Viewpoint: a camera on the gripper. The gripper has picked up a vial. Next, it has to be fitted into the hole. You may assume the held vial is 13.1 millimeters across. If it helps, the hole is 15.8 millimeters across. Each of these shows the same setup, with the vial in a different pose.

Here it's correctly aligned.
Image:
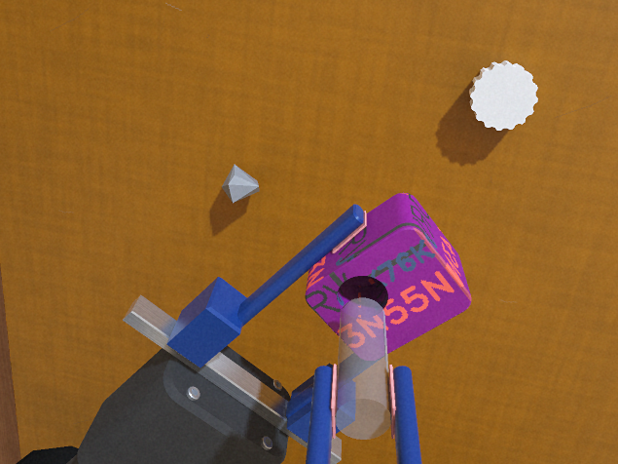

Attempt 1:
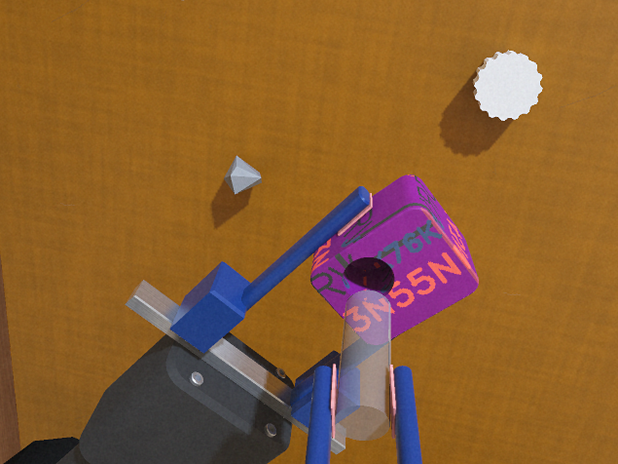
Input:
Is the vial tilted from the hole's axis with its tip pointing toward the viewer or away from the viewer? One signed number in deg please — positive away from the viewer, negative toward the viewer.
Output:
-7
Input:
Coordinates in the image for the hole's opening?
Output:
(368, 279)
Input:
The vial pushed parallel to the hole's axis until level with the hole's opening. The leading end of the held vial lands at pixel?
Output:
(367, 286)

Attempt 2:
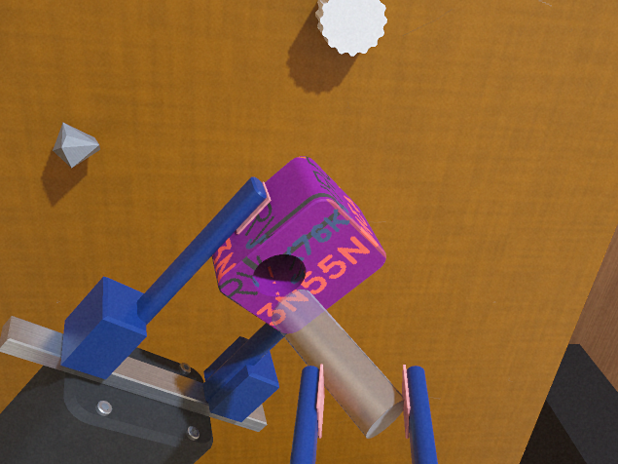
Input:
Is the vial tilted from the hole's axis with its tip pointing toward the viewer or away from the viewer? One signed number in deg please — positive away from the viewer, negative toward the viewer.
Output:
-15
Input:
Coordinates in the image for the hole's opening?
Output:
(279, 275)
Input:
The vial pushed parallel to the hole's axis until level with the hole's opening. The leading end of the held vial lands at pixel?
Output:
(279, 275)

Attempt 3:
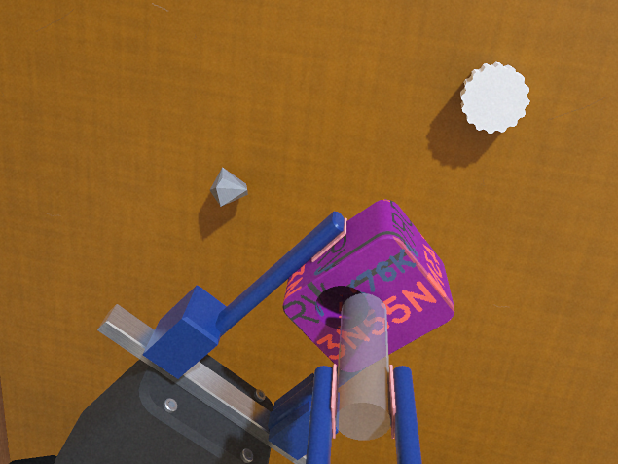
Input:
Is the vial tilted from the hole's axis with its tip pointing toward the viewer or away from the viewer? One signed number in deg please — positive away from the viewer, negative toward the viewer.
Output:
-4
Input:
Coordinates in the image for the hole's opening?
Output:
(341, 307)
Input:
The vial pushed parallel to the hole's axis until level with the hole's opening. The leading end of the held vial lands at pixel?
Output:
(363, 305)

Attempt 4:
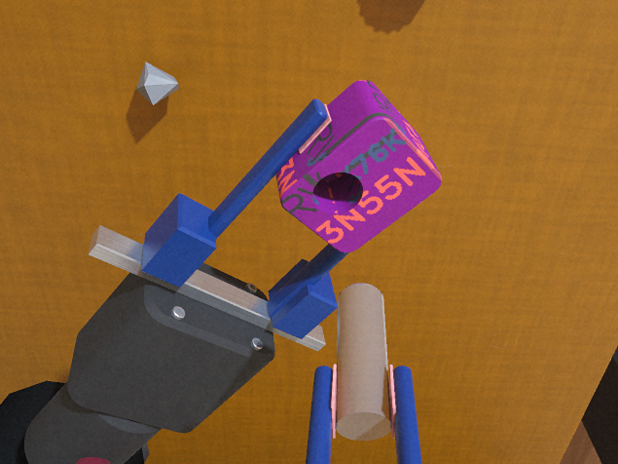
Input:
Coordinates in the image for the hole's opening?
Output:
(337, 193)
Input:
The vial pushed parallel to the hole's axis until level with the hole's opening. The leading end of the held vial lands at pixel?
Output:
(341, 229)

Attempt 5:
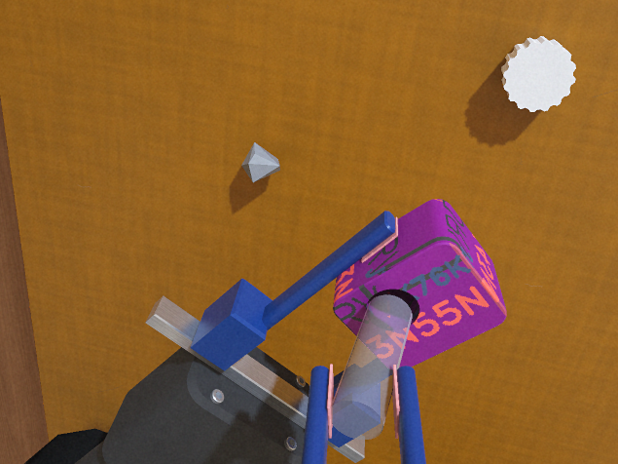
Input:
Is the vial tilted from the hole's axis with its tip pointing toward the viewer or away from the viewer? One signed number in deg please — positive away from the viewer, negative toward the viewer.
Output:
1
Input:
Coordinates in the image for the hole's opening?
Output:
(392, 310)
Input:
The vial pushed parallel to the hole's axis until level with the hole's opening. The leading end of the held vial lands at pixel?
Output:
(390, 305)

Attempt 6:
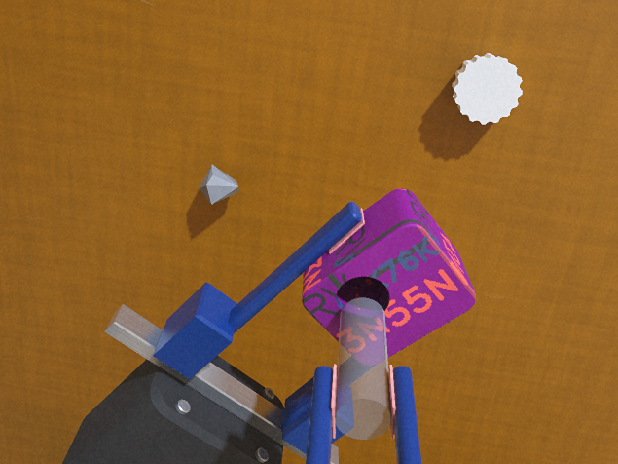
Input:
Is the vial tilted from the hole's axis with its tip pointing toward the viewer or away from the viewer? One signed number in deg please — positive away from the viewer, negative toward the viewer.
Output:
0
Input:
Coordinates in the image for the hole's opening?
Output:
(362, 299)
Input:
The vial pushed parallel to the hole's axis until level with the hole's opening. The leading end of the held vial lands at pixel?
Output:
(362, 311)
